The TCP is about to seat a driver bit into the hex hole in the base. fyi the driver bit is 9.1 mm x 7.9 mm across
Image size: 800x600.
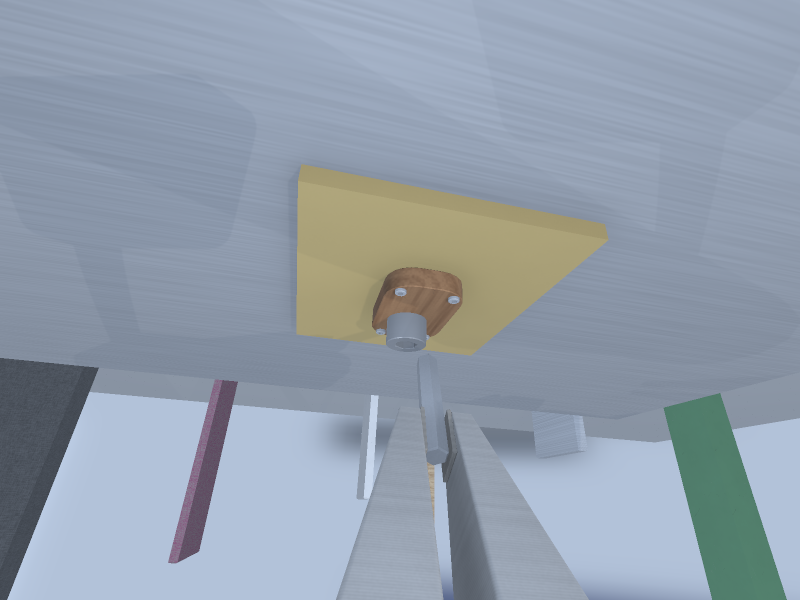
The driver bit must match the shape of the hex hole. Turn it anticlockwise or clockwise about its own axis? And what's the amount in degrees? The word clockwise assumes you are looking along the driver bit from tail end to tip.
5° clockwise

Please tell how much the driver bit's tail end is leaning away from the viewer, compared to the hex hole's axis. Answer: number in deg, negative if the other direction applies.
-33

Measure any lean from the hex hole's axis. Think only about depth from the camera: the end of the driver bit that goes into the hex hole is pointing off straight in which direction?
Away from the camera

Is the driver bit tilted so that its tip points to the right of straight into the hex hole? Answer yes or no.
no

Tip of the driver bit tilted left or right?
Left

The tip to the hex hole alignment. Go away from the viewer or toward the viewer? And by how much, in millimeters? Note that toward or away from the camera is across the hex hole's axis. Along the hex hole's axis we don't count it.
2 mm away

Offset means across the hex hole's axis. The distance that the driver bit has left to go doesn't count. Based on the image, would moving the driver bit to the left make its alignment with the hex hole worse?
No

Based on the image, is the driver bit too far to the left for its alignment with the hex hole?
No
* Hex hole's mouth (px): (405, 345)
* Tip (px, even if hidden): (426, 361)
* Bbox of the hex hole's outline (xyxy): [395, 341, 416, 348]
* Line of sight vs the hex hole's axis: 69°
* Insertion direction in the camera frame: [0.04, -0.89, 0.46]
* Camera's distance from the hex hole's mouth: 18.2 cm
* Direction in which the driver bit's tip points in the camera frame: [0.00, -0.49, 0.87]
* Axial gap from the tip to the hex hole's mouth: 8 mm
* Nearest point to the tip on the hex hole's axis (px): (405, 361)
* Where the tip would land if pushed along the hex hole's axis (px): (426, 344)
